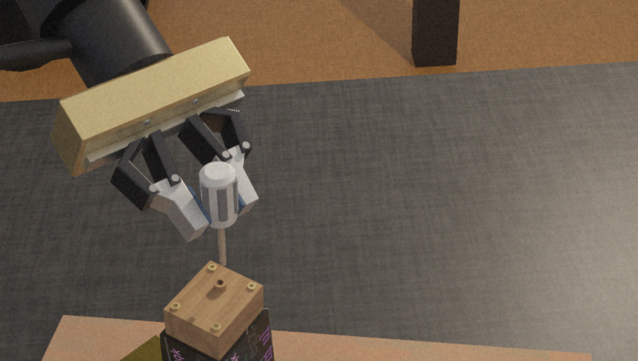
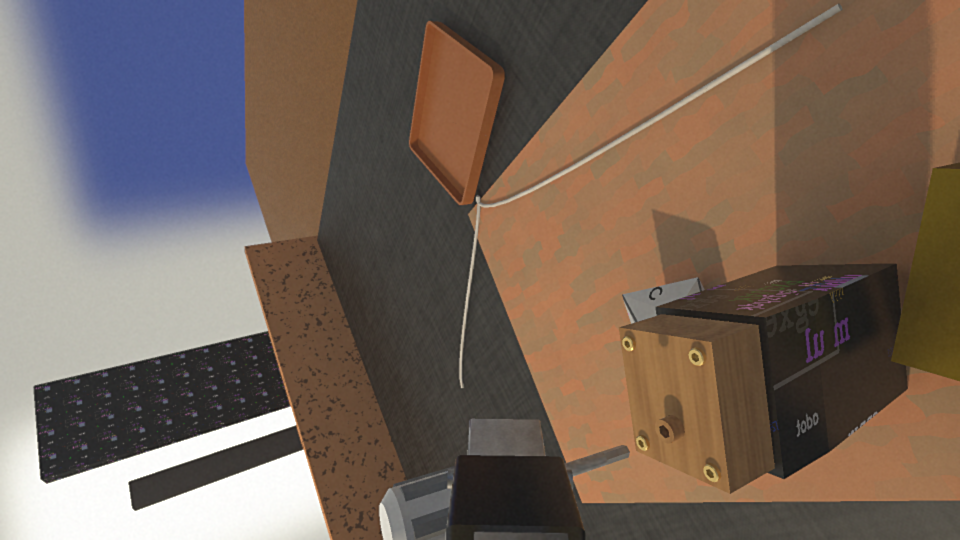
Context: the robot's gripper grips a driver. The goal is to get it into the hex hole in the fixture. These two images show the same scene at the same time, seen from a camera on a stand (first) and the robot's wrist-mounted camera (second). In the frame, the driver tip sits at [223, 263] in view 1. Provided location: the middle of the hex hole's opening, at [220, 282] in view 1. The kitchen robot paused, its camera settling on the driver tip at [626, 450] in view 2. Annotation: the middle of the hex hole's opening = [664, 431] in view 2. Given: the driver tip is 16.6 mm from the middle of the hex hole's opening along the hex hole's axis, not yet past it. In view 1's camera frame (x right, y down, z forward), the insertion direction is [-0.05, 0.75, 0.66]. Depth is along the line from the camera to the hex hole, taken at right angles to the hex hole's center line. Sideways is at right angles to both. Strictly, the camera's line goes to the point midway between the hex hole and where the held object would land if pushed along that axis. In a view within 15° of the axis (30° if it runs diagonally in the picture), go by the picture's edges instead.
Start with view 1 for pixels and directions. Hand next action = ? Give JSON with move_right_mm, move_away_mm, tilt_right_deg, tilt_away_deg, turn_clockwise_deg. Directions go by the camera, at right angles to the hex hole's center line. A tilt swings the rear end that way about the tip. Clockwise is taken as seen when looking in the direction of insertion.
{"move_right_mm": -2.4, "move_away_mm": -0.4, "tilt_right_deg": 1, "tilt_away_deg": 4, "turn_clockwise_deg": -20}
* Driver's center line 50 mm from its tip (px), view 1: [219, 210]
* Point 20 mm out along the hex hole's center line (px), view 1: [219, 260]
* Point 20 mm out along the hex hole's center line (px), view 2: [621, 451]
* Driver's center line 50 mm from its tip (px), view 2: [496, 494]
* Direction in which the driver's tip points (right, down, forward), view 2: [0.90, -0.11, 0.42]
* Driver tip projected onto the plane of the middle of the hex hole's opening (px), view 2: [661, 434]
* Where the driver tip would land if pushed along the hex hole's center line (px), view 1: [223, 281]
